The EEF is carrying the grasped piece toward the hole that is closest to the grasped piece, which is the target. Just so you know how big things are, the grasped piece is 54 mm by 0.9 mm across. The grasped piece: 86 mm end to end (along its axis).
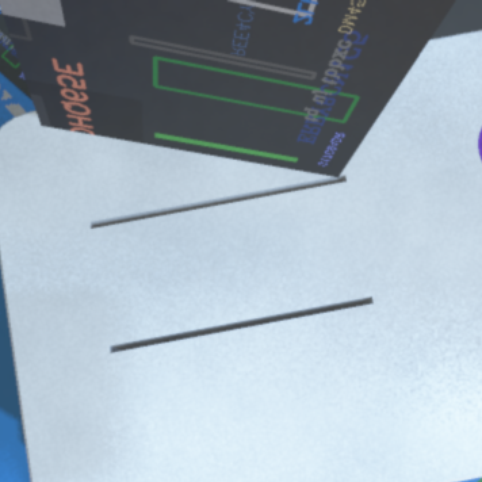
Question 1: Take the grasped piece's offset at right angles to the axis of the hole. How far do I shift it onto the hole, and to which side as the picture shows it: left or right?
2.5 mm to the right
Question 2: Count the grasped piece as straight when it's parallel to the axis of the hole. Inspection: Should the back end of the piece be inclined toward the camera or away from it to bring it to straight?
The back end should be inclined 4° toward the camera.
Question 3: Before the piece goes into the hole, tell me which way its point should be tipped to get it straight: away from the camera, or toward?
Away
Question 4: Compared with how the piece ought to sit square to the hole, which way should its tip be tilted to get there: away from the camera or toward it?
Away from the camera
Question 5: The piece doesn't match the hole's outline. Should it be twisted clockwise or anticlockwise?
anticlockwise
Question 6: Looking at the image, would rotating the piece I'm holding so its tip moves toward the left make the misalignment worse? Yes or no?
Yes
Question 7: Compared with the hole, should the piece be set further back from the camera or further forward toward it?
Further forward
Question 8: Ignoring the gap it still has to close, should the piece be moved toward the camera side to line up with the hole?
Yes
